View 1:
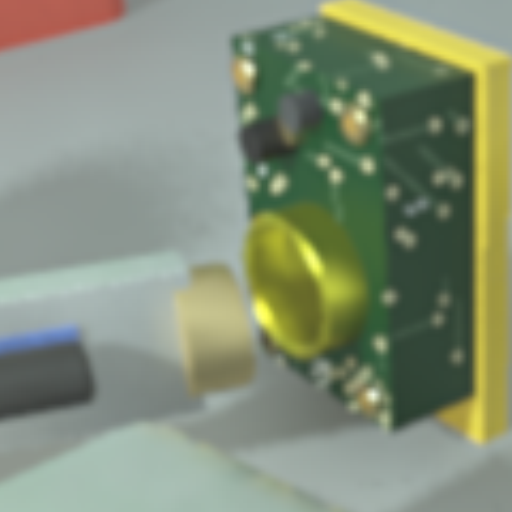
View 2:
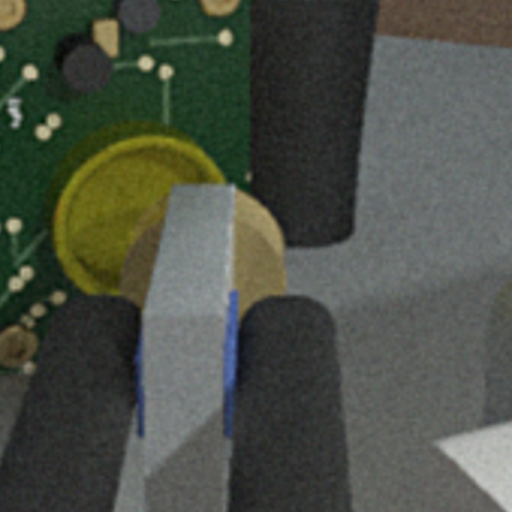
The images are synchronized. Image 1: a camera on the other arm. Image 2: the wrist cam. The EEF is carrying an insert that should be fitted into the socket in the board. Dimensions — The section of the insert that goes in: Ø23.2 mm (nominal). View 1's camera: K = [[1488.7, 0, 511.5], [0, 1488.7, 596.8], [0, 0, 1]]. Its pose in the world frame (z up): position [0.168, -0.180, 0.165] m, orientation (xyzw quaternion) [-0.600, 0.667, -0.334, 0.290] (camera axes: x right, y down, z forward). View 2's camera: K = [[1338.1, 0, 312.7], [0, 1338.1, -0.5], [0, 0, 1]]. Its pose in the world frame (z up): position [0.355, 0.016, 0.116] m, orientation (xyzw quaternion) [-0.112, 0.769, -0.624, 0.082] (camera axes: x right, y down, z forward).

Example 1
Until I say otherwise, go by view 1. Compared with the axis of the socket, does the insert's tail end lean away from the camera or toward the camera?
Away
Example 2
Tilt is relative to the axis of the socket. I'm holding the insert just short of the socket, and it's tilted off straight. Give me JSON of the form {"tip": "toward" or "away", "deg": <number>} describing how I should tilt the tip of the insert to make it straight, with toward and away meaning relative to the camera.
{"tip": "away", "deg": 16.3}
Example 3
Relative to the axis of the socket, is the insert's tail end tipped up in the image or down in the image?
Up
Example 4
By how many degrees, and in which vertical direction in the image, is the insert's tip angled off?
9.0° down
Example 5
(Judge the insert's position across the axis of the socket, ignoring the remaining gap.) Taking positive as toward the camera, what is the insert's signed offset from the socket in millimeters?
+5 mm
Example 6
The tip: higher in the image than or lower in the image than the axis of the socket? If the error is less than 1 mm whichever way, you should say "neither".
Lower
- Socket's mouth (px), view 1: (283, 289)
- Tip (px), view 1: (237, 323)
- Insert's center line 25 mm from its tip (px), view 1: (101, 348)
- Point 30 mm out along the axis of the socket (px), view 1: (147, 337)
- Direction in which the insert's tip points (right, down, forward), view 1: [0.91, -0.24, 0.33]
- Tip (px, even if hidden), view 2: (206, 255)
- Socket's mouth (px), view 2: (145, 224)
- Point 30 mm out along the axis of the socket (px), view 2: (195, 302)
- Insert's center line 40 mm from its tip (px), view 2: (189, 389)
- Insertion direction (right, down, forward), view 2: [-0.34, -0.20, 0.92]
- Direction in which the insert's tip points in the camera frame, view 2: [-0.02, -0.21, 0.98]
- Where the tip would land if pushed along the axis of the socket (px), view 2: (182, 221)
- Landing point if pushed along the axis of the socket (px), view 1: (301, 300)
